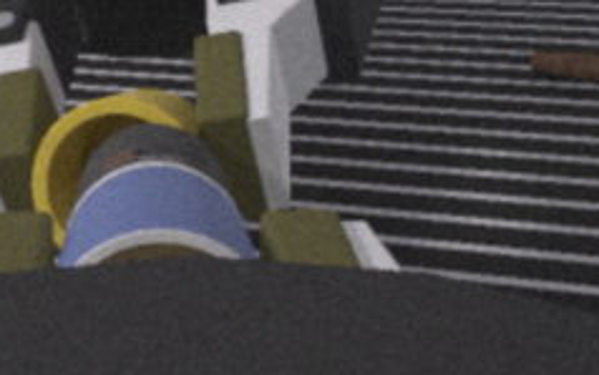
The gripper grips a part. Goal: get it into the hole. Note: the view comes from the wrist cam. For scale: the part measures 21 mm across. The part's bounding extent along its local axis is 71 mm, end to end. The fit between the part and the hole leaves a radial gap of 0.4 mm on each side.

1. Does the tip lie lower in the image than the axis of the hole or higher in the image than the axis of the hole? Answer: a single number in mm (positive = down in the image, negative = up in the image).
0.4
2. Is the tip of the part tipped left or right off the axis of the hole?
left
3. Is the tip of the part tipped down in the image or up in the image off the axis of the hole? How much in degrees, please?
up, 3°
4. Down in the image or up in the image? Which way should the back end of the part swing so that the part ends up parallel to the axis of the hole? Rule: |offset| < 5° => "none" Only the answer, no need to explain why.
none
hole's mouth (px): (116,185)
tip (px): (152,195)
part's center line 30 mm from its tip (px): (155,243)
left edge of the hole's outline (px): (46,183)
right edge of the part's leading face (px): (226,194)
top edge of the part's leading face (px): (152,122)
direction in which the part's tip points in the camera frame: [-0.03, -0.07, 1.00]
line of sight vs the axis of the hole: 12°
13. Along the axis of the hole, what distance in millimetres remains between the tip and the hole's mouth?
Hard to tell from nearly end-on: roughly 0 to 11 mm. A look from the side would help.
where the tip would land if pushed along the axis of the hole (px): (161,188)
